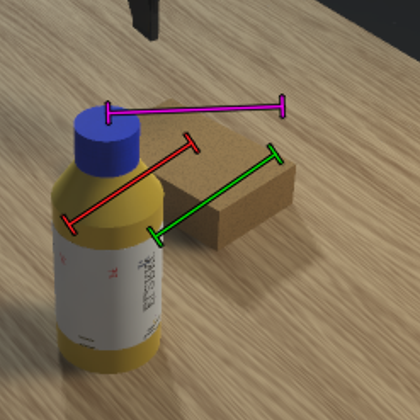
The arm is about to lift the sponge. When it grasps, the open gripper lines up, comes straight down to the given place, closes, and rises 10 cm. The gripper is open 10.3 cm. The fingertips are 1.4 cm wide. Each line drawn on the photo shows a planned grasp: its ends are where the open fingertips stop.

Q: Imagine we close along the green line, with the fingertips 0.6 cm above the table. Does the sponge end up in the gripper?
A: Yes.
